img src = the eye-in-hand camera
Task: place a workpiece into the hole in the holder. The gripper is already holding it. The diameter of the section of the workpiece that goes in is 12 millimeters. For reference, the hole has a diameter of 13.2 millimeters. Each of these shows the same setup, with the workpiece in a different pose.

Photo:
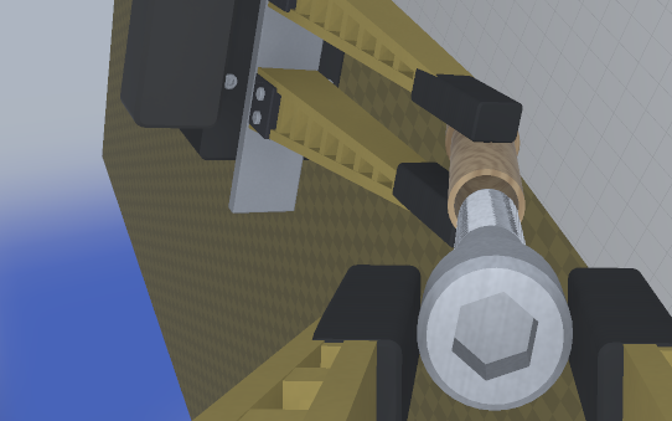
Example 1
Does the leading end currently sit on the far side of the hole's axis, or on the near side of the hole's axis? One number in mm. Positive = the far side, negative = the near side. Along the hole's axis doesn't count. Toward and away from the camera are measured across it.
0.1

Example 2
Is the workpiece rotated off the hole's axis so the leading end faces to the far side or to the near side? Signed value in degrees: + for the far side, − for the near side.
10

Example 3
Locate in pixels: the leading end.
[488, 217]

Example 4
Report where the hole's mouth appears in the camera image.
[486, 206]

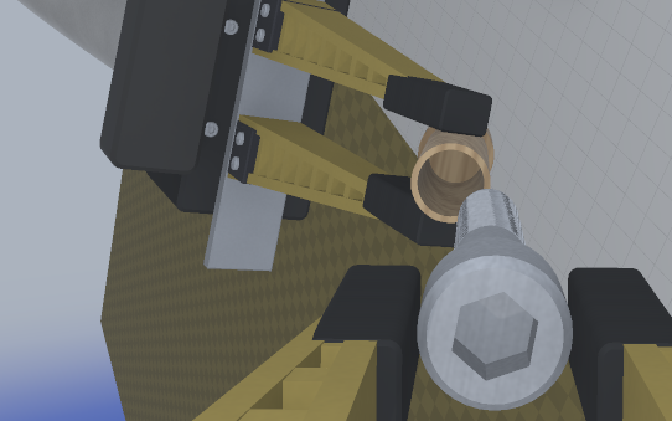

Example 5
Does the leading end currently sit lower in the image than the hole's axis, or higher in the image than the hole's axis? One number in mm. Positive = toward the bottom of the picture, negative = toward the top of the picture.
6.7

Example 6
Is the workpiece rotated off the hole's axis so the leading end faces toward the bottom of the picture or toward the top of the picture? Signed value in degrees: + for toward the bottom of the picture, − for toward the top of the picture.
0

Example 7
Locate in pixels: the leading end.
[488, 217]

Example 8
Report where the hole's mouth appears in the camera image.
[450, 183]

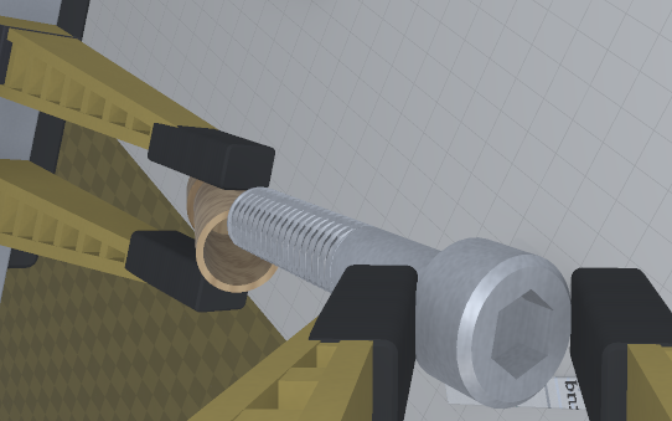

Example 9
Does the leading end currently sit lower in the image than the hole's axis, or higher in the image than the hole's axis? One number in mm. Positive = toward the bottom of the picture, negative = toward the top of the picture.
-6.8

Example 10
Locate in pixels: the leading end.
[256, 218]

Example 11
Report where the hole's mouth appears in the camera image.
[240, 250]

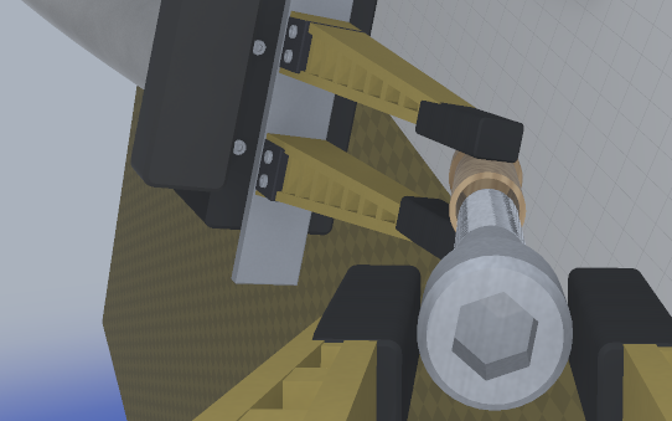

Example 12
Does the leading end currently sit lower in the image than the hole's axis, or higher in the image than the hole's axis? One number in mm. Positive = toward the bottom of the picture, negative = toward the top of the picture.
0.0

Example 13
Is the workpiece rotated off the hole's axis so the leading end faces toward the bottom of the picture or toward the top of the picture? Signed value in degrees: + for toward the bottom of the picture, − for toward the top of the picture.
0

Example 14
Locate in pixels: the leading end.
[488, 217]

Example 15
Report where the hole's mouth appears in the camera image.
[487, 210]

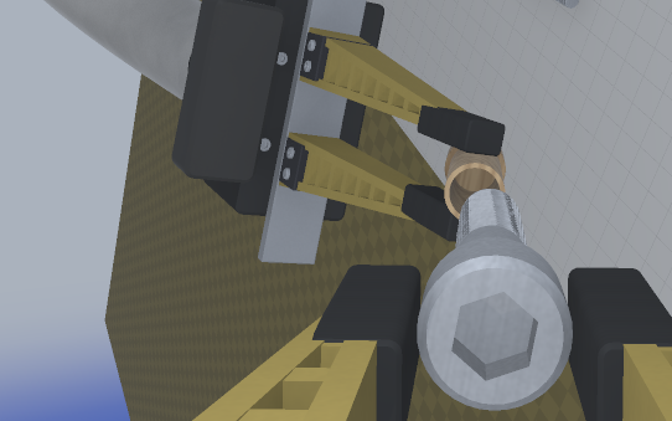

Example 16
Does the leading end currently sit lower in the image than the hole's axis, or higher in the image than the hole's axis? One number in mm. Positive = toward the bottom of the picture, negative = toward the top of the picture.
-4.7

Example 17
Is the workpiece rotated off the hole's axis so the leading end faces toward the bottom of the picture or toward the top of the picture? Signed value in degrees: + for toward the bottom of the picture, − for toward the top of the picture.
0

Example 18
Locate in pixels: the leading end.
[489, 217]

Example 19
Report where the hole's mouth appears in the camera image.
[474, 193]

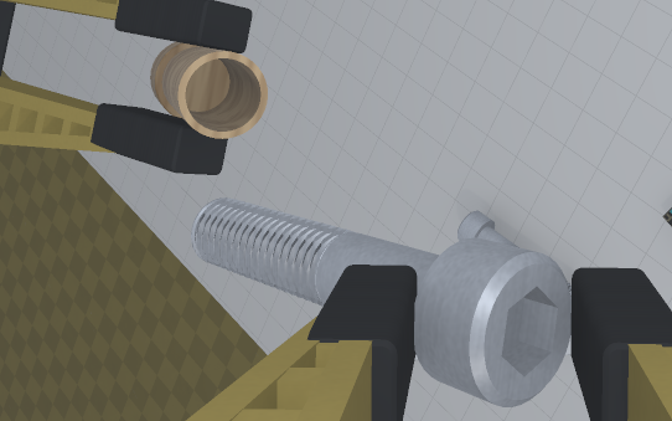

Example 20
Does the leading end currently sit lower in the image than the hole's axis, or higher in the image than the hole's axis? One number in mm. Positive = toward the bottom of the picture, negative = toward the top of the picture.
23.5

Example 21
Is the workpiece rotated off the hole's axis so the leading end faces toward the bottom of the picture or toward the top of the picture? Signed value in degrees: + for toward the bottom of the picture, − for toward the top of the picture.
-1

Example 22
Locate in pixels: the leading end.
[220, 230]

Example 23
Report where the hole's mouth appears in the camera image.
[223, 95]

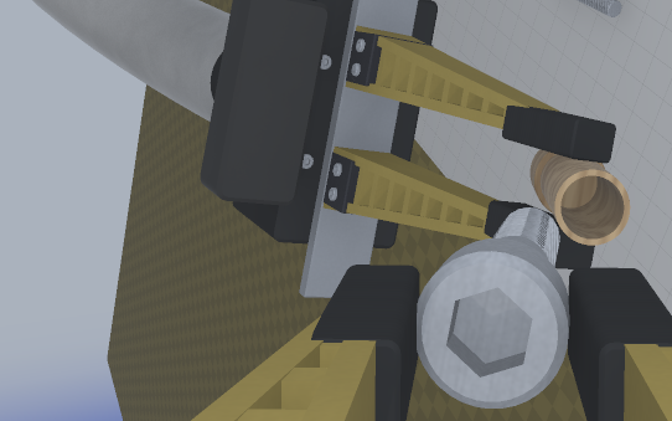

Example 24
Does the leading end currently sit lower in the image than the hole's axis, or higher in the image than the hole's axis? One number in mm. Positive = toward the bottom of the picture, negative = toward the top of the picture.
4.1

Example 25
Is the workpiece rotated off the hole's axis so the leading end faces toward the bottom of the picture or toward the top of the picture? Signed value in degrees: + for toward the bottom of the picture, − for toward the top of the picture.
1

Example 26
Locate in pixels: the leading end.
[529, 236]

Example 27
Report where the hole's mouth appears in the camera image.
[592, 207]

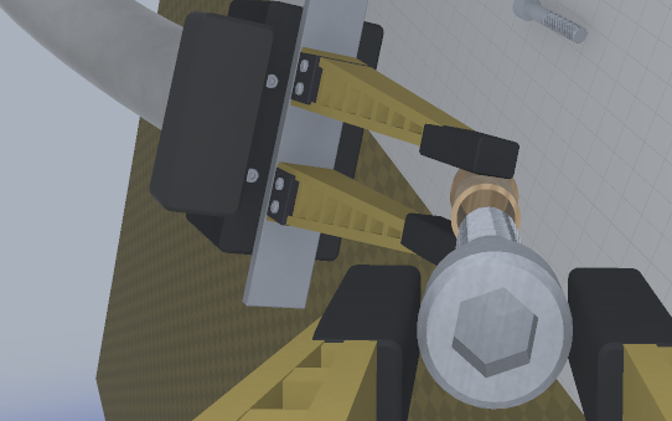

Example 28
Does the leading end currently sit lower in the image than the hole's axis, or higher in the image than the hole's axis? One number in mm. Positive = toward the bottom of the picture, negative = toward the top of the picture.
-0.1

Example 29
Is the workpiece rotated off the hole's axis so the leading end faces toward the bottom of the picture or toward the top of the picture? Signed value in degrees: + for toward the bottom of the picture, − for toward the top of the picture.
0

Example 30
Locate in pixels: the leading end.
[487, 236]

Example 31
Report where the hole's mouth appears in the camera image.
[485, 218]
